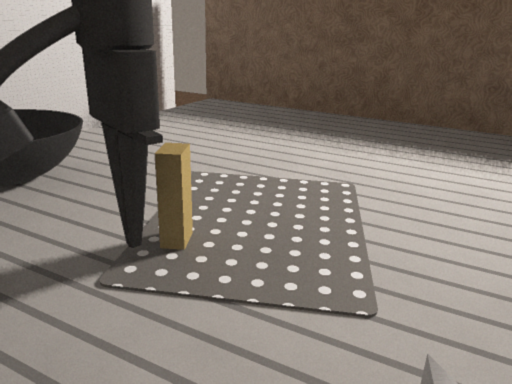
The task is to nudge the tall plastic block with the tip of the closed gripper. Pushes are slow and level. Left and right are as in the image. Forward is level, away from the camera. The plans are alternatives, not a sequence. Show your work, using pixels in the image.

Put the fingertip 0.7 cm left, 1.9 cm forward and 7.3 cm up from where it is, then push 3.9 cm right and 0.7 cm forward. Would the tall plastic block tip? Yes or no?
Center of mass: (175, 196)
Path: (125, 154) to (175, 152)
The push is 8.1 cm up, and the edge of the base is 1.2 cm past the center of mass.
Tipping takes table friction over about 0.1, and most tables have more.
Answer: Yes

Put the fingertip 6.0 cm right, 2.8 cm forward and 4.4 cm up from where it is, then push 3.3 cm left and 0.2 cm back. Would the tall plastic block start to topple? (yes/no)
Center of mass: (175, 196)
Path: (209, 185) to (169, 185)
The push is 5.2 cm up, and the edge of the base is 1.1 cm past the center of mass.
Tipping takes table friction over about 0.2, and most tables have more.
Answer: yes
